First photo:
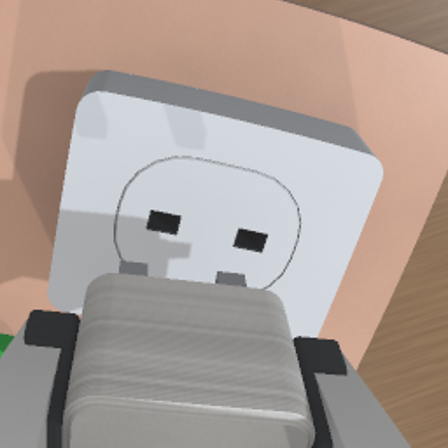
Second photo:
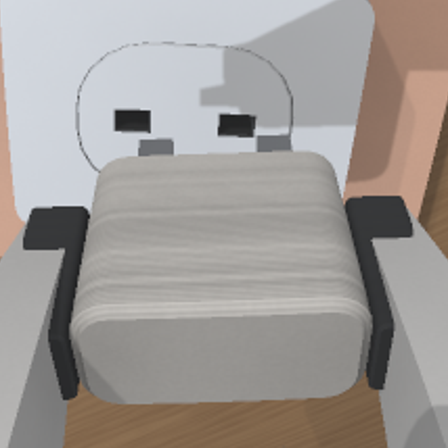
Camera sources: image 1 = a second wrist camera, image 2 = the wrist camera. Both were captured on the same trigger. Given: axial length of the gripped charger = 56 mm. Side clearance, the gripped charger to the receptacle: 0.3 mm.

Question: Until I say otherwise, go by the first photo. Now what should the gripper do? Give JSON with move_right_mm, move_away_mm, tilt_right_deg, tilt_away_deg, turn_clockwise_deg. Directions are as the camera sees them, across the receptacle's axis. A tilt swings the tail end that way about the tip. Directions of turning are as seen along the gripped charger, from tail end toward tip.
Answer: {"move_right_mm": 6.9, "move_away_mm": -2.3, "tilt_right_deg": 0, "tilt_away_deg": 0, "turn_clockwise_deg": 5}
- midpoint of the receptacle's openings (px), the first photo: (207, 231)
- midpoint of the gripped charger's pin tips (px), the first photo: (181, 273)
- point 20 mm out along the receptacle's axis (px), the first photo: (212, 273)
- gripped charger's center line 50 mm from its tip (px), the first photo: (186, 428)
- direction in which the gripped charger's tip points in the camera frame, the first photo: [-0.01, -0.59, 0.81]
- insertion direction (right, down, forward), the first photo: [-0.01, -0.59, 0.81]
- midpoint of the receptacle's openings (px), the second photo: (184, 123)
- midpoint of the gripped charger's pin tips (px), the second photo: (214, 144)
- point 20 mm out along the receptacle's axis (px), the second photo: (182, 175)
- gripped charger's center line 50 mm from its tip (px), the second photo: (221, 329)
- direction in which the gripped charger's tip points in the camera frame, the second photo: [-0.01, -0.59, 0.81]
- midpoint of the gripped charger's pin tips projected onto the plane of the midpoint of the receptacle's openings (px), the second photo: (213, 106)
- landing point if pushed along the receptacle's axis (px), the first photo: (180, 242)
